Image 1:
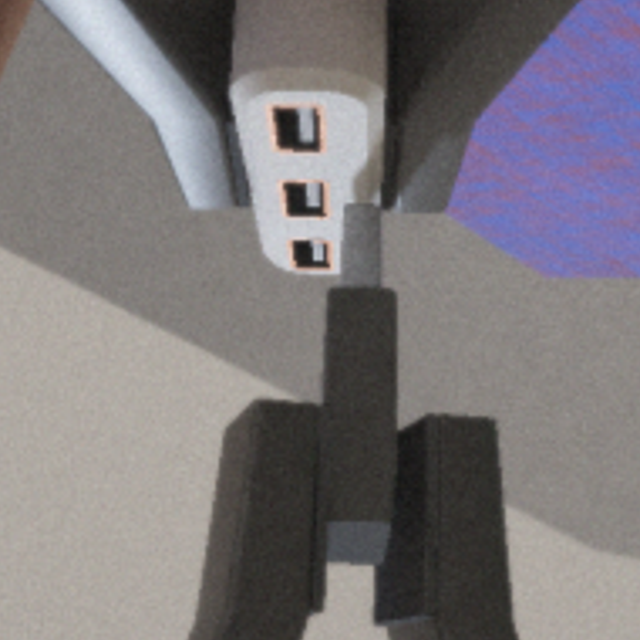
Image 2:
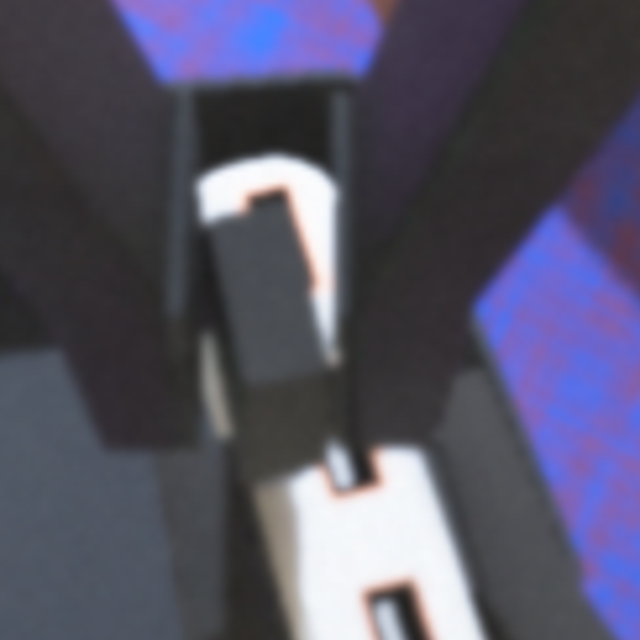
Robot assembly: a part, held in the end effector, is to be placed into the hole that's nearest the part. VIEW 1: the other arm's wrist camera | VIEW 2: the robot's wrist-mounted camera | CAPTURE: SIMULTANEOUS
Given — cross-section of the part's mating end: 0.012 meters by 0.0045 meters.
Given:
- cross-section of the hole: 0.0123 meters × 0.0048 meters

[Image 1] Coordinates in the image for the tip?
(360, 229)
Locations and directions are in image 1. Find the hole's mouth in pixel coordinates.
(305, 199)
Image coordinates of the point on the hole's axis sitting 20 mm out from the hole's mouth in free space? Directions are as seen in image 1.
(298, 363)
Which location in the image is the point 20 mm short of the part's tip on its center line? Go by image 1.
(358, 381)
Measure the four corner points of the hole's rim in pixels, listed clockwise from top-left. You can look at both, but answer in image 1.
(282, 181), (323, 182), (326, 217), (287, 216)
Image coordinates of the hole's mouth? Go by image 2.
(341, 434)
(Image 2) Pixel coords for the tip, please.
(265, 423)
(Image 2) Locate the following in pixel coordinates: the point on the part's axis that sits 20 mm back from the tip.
(267, 362)
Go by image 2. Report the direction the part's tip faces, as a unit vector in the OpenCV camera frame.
[-0.02, 0.21, 0.98]
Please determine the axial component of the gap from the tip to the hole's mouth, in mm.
3.1
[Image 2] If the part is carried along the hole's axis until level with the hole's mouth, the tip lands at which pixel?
(266, 439)
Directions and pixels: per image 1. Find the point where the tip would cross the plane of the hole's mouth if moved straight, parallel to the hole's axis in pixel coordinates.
(361, 205)
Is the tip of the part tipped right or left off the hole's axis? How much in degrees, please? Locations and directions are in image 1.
0°
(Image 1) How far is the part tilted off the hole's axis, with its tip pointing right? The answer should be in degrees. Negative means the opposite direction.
0
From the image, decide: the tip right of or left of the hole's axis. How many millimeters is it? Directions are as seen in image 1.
6.8 mm right
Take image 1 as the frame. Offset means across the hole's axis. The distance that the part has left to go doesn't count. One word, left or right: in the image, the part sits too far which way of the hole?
right
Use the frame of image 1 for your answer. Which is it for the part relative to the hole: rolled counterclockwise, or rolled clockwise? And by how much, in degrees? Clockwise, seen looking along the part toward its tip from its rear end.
3° clockwise
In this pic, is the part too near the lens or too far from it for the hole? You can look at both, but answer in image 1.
Too far
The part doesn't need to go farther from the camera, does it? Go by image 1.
No, it doesn't.
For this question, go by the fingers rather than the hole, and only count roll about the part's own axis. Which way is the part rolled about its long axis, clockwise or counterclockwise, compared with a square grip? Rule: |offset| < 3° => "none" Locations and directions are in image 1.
Counterclockwise
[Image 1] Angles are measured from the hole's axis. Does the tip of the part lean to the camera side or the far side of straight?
It leans to the far side, by 13°.
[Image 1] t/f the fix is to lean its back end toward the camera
false
